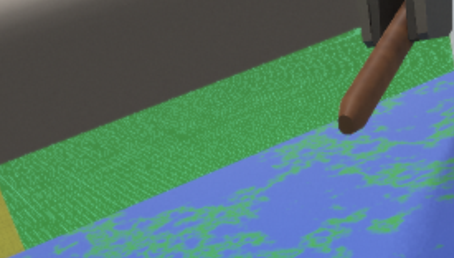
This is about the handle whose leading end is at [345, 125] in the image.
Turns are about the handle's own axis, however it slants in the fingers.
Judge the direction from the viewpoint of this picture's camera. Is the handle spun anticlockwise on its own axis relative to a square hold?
no
